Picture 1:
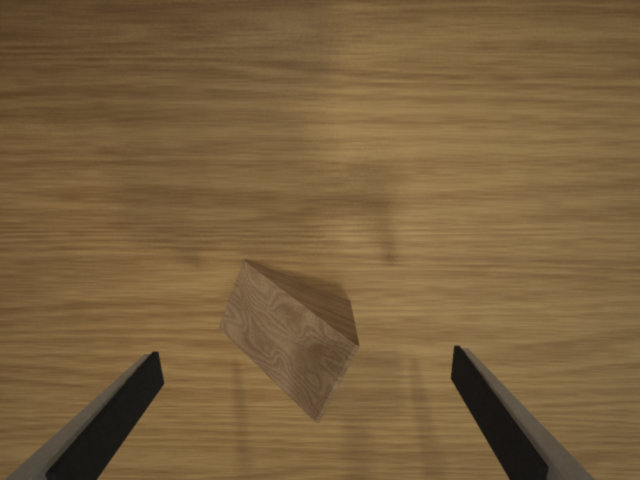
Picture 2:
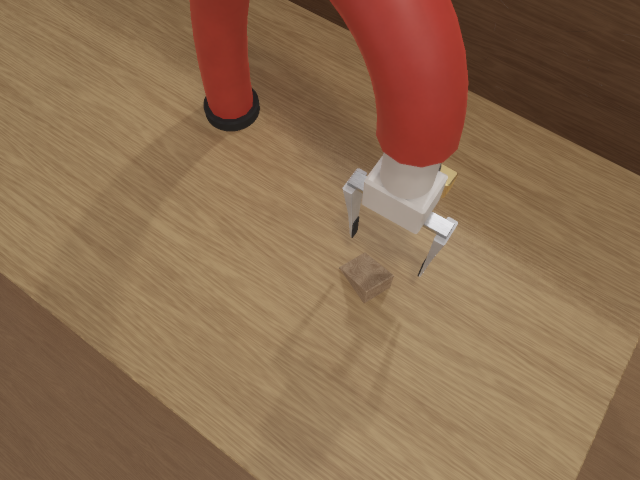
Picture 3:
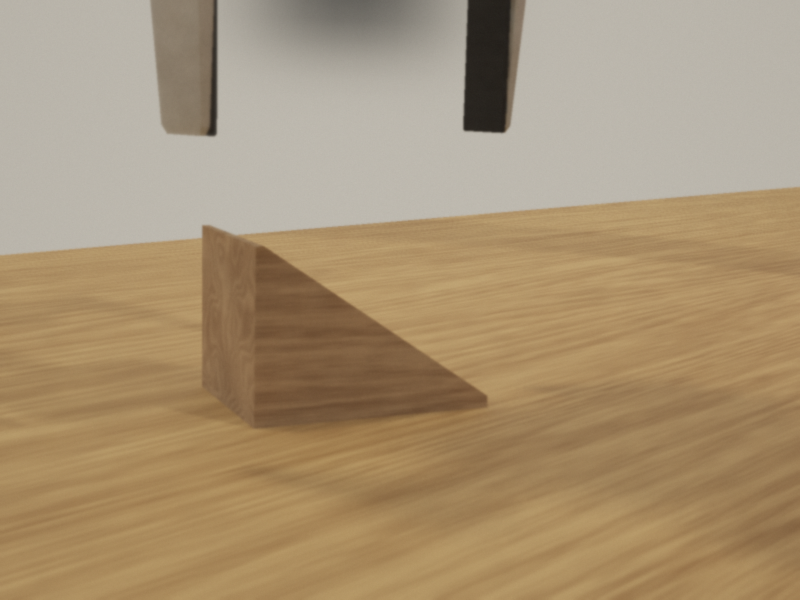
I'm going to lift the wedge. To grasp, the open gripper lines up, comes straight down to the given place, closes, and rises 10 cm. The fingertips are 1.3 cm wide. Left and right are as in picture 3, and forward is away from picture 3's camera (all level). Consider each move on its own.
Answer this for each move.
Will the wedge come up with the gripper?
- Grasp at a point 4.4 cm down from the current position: No.
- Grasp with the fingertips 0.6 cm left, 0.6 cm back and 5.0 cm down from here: No.
